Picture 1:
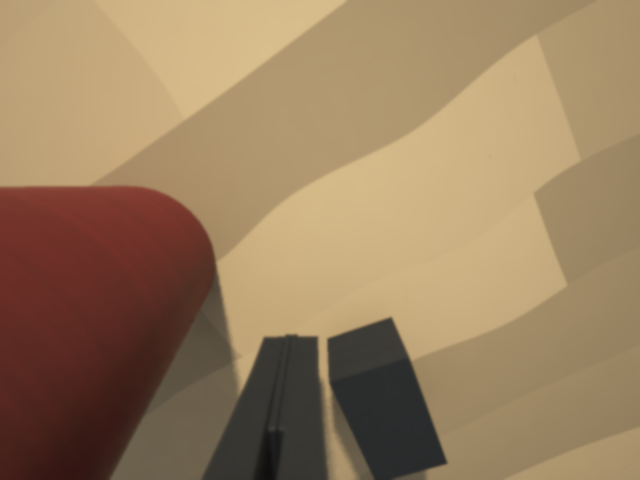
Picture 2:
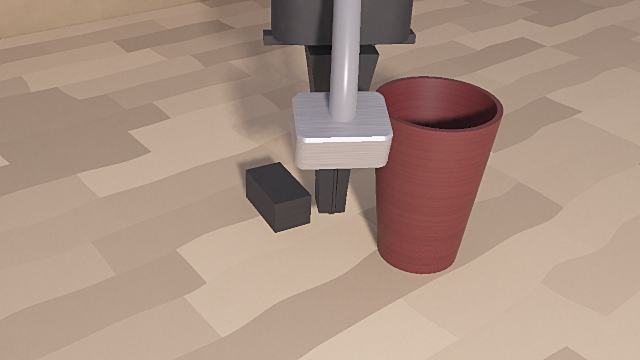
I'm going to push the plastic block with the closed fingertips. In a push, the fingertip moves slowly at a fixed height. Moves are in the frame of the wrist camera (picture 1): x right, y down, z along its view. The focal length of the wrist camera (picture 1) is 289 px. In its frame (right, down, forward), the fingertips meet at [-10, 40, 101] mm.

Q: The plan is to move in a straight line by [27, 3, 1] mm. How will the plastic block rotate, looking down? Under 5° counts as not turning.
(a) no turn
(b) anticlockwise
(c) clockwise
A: c

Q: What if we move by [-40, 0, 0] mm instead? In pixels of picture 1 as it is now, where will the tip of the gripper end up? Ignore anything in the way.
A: [179, 355]
